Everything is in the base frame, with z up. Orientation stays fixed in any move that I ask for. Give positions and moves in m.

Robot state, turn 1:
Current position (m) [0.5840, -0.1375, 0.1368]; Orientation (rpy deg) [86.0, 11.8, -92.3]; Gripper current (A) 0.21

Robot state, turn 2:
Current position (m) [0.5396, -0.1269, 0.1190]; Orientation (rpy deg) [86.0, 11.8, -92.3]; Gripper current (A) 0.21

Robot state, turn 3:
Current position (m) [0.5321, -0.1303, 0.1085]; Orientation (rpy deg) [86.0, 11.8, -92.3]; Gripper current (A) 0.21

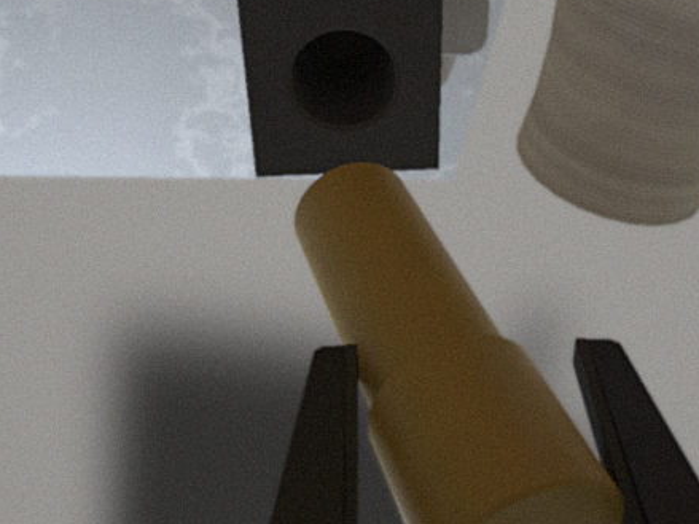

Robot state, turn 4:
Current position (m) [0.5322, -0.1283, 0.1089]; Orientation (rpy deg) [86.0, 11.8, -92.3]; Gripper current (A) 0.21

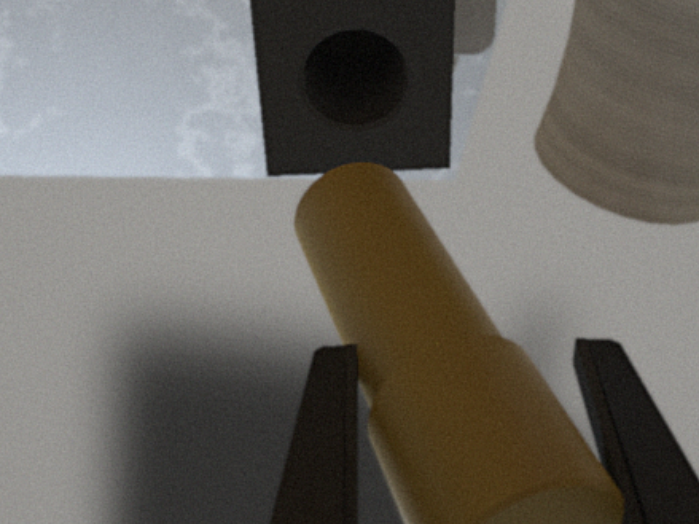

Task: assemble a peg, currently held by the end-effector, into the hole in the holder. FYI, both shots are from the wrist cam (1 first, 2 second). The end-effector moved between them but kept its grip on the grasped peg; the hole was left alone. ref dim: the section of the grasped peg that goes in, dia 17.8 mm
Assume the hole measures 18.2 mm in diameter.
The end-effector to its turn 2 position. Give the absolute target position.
[0.5396, -0.1269, 0.1190]
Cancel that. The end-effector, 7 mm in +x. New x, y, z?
[0.5392, -0.1283, 0.1089]
